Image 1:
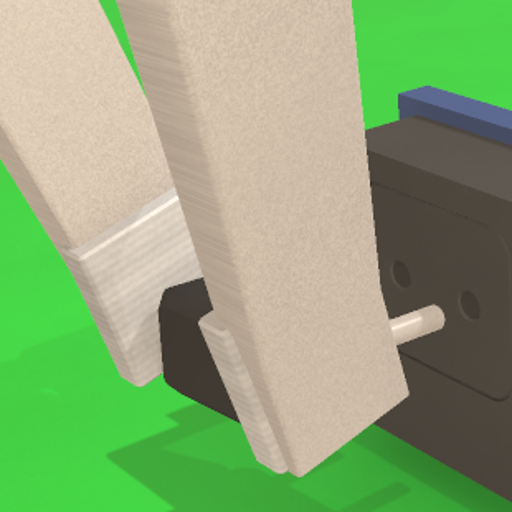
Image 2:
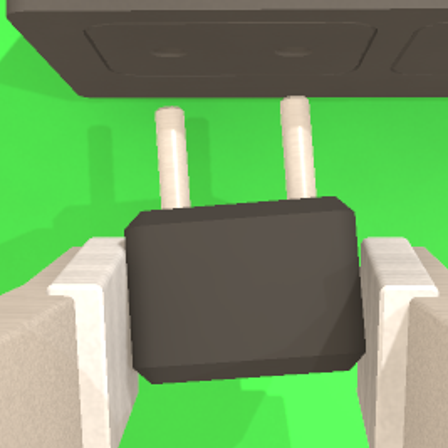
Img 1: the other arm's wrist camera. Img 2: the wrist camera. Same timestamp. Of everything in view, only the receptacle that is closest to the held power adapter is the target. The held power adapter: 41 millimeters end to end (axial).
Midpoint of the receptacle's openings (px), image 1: (433, 290)
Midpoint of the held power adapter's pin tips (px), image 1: (399, 302)
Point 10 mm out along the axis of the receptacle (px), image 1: (390, 306)
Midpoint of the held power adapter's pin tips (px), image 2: (231, 103)
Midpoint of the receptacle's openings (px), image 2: (231, 52)
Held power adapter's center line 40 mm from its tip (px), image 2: (250, 368)
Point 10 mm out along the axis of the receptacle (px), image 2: (231, 118)
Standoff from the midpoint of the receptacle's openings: 7.9 mm
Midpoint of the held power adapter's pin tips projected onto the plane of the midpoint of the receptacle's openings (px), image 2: (231, 51)
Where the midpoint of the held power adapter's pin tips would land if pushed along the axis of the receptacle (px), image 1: (433, 289)

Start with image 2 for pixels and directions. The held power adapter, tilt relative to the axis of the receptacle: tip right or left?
Left

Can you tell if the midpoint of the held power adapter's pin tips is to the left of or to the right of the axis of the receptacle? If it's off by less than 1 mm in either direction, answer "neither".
neither

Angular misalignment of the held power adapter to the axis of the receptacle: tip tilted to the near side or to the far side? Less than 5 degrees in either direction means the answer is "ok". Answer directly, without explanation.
ok

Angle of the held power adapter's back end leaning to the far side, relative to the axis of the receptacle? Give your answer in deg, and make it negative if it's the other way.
-4

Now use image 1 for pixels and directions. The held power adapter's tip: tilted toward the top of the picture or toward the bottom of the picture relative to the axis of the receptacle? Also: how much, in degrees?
Down, 1 degree
